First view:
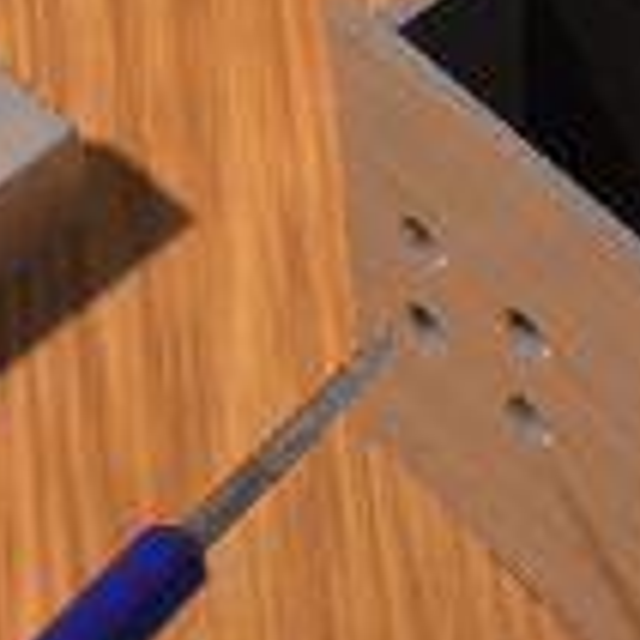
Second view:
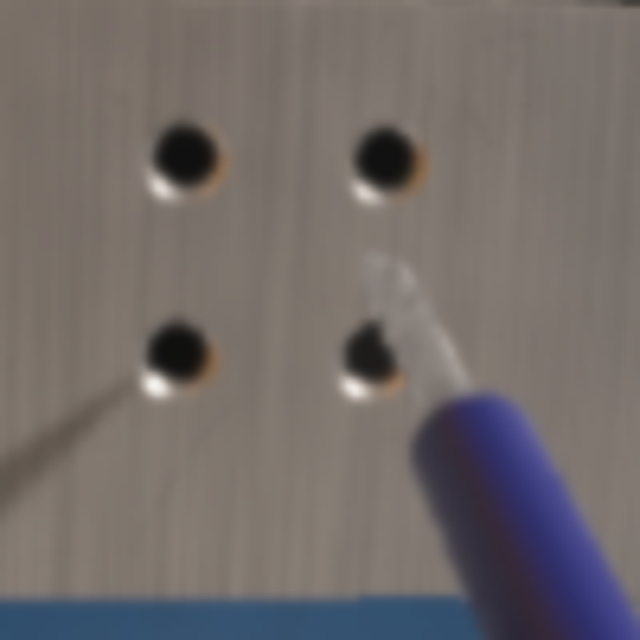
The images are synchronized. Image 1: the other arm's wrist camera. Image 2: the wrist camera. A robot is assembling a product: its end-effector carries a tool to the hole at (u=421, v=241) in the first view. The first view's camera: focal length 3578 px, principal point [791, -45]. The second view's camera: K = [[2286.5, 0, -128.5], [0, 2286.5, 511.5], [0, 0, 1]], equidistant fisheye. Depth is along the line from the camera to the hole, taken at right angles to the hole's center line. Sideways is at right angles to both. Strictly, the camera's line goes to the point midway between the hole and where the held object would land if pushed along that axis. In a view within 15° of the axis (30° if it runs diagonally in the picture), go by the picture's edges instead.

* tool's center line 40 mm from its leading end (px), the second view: [514, 536]
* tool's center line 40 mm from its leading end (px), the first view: [100, 632]
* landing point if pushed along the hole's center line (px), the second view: [348, 225]
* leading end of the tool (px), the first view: [392, 334]
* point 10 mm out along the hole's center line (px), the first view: [342, 301]
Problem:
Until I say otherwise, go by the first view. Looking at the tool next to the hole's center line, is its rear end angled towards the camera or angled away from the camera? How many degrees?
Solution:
towards, 3.8 degrees
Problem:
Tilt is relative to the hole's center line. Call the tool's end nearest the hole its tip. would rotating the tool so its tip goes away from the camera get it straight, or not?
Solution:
no
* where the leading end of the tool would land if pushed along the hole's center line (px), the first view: [454, 286]
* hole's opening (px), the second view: [388, 163]
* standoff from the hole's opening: 7.9 mm
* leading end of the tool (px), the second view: [371, 252]
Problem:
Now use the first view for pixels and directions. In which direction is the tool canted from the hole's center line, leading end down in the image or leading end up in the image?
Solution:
up
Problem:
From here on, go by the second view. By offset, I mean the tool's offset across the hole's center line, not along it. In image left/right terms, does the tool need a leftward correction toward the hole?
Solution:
No
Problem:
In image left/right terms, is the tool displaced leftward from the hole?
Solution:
Yes
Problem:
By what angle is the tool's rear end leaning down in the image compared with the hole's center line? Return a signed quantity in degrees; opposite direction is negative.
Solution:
+8.2
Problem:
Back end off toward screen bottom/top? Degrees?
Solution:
Toward screen bottom, 8.2°
